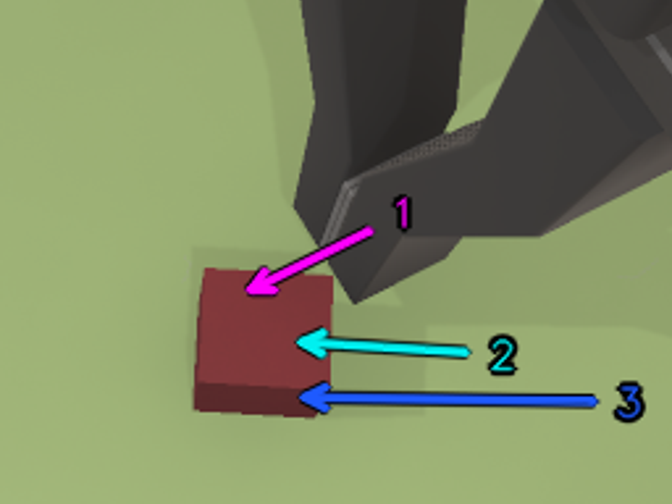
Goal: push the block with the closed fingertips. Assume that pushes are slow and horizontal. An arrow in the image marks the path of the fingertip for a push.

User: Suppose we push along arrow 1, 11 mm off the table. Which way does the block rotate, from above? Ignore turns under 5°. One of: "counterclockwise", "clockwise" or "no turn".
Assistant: counterclockwise
